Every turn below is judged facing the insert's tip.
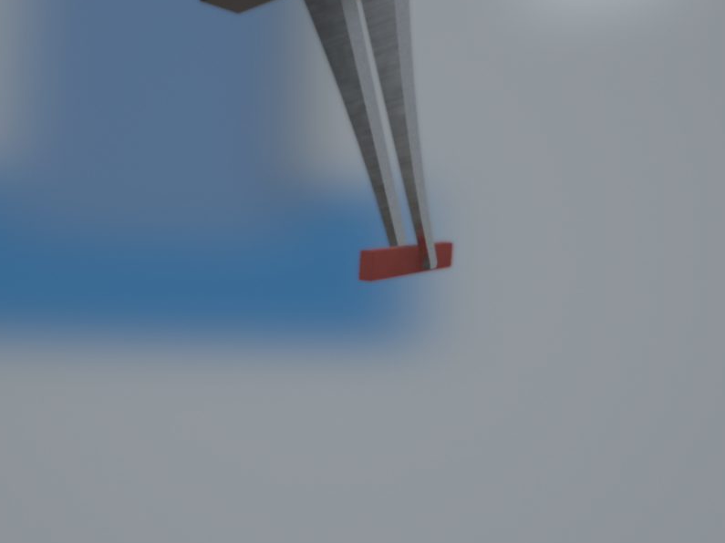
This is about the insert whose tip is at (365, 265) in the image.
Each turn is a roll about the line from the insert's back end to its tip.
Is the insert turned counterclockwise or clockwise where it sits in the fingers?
clockwise
